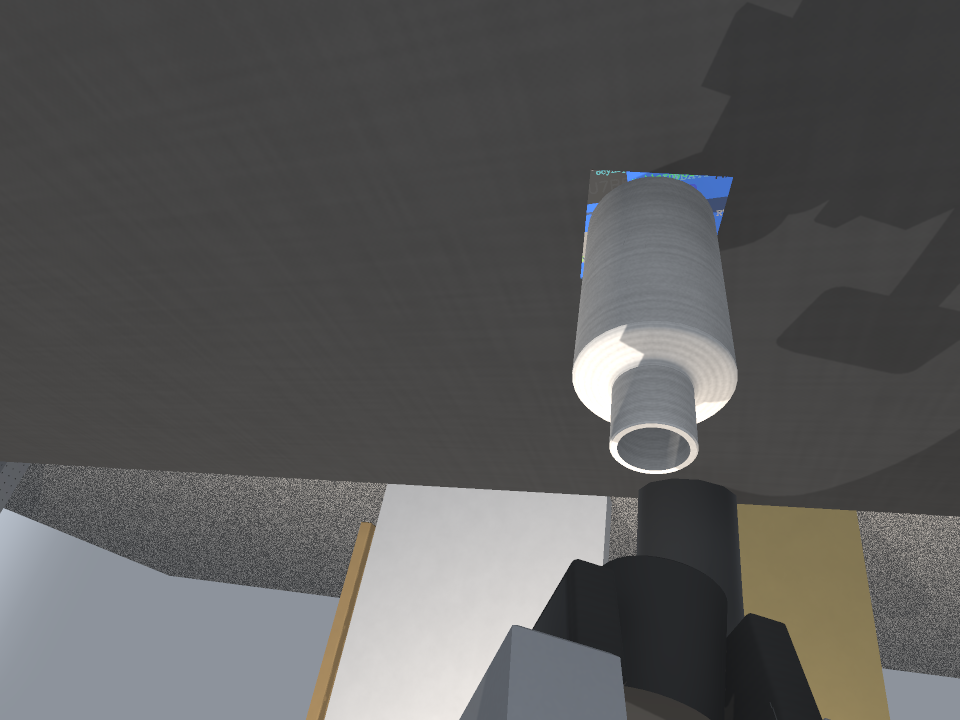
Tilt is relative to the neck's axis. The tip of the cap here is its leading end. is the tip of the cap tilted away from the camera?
yes
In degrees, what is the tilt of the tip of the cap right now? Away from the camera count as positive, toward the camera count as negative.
+4°
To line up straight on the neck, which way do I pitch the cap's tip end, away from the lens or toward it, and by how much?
Toward the lens, 4°
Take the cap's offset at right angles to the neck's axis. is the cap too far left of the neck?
no
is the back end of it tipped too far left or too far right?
left
